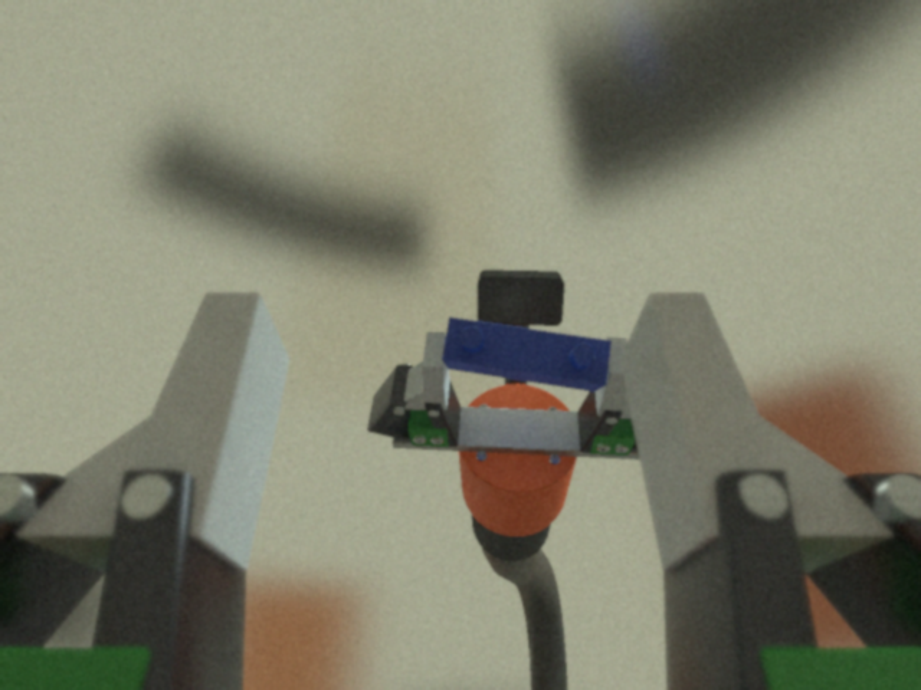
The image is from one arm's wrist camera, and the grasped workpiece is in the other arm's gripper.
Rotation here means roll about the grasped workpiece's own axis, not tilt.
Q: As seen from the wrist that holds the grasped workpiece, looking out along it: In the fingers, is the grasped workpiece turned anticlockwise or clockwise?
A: anticlockwise
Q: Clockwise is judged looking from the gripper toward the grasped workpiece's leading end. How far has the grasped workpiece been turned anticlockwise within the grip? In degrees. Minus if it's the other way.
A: +7
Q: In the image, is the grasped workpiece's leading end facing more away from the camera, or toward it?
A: toward
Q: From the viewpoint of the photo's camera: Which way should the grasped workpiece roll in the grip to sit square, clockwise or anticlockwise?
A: anticlockwise
